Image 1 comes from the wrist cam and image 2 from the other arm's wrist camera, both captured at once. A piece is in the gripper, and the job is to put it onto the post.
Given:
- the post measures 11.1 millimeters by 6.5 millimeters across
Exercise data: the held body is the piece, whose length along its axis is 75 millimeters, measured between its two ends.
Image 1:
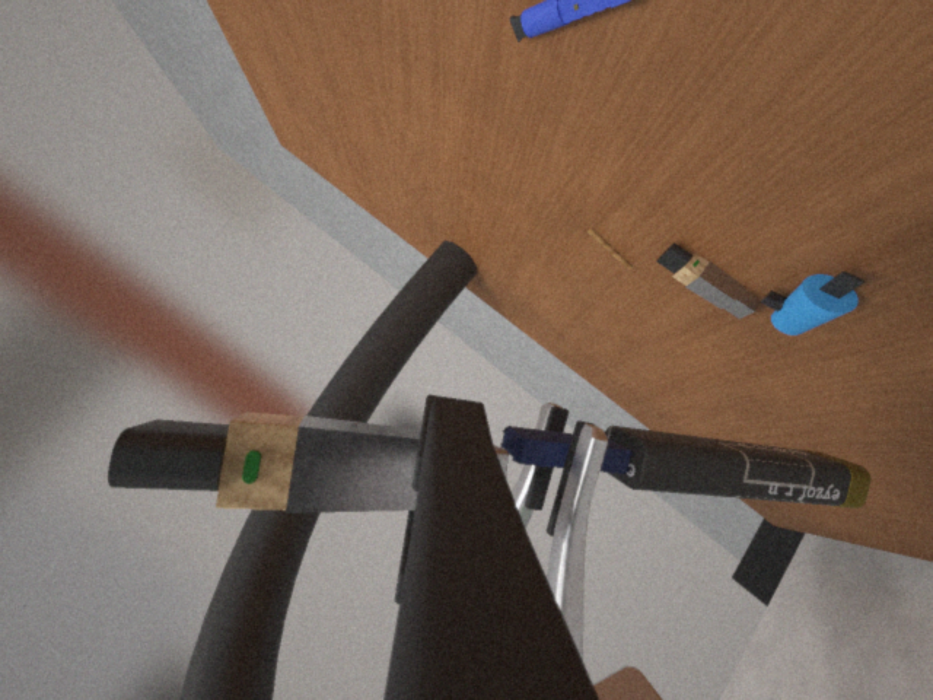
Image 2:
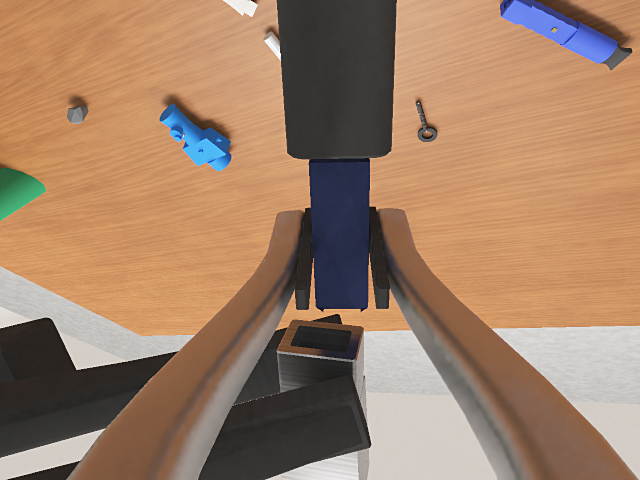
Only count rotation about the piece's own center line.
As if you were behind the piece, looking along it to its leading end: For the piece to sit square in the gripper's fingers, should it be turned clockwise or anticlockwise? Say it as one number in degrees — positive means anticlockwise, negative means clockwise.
-17
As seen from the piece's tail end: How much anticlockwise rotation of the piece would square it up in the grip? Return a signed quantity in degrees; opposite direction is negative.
-17
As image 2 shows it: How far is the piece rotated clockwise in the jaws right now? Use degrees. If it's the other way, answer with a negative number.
17
